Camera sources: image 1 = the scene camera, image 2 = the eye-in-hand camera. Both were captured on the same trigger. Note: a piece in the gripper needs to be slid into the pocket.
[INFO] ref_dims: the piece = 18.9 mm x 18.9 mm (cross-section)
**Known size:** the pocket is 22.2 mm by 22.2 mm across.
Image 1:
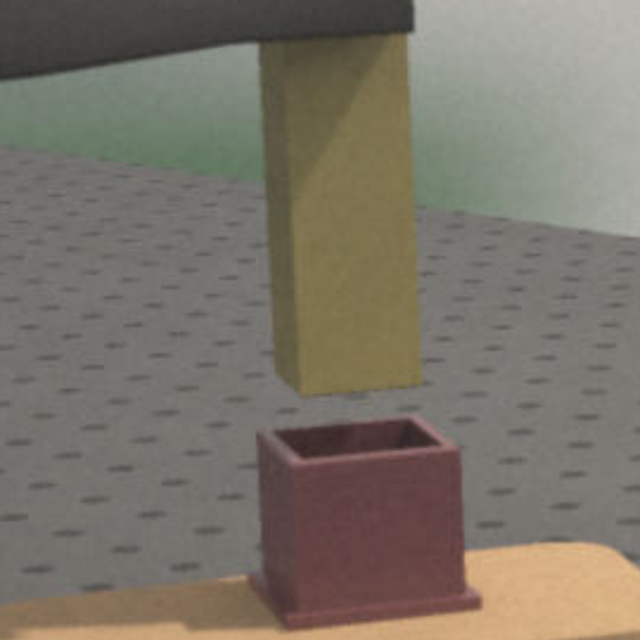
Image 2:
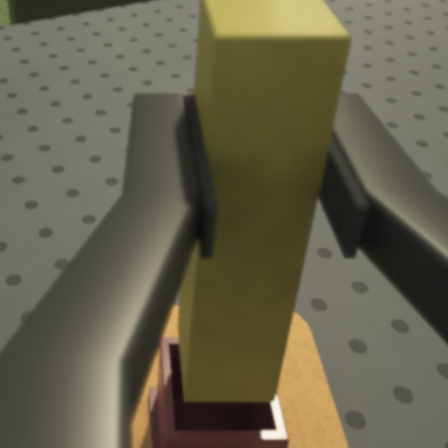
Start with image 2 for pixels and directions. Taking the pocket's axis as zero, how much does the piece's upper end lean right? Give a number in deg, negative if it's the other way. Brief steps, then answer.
Tip at (222, 363)
50 mm back along its center line: (246, 187)
If it were straight, that would be at (246, 186)
The difference has a component of 0.3 px right
At about 5.65 px/mm, that's 0.3 / 5.65 = 0.1 mm
Its upper end leans asin(0.1 / 50) = 0° that way
Final answer: 0
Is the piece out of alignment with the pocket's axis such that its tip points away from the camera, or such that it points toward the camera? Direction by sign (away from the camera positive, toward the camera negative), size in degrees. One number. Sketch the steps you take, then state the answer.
If it were straight, the piece would be seen about 37° from end-on
It's seen about 37° from end-on
Its upper end leans 37 - 37 = 0°
Final answer: 0
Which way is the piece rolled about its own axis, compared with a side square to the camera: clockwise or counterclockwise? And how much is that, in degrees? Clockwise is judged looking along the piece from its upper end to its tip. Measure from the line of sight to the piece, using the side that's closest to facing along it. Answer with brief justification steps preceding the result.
Across its tip, its midline runs from (180, 363) to (265, 363)
Square to the camera, that would run from (181, 353) to (266, 372)
So it's rolled about 15° counterclockwise
Final answer: Counterclockwise, 15°
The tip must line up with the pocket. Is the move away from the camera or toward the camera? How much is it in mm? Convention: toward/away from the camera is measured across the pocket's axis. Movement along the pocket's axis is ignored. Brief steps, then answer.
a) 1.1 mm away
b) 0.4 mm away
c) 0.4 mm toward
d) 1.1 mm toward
Image 2: tip at (222, 363), pocket at (219, 384)
Image 1: tip at (347, 381), pocket at (356, 438)
Let g be the gap along the axis, d the offset away from image 2's camera, and s the offset to the right in image 2
s ≈ 0.2 mm
In image 2 it looks 4.4 mm out along the axis: 0.58 g + 0.82 d = 4.4
In image 1 it looks 8.9 mm out along the axis: 0.98 g - 0.01 d - 0.22 s = 8.9
Solving: g = 9.1 mm, d = -1.1 mm
Final answer: a
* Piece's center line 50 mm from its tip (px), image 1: (332, 59)
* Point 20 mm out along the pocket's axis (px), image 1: (351, 311)
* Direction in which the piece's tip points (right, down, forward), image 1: [0.02, 0.99, 0.17]
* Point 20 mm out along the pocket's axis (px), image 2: (226, 326)
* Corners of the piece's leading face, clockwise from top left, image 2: (177, 327), (257, 327), (274, 402), (184, 402)
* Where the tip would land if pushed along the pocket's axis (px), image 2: (219, 388)
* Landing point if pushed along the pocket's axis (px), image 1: (350, 438)
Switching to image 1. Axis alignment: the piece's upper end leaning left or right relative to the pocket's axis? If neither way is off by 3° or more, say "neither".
neither
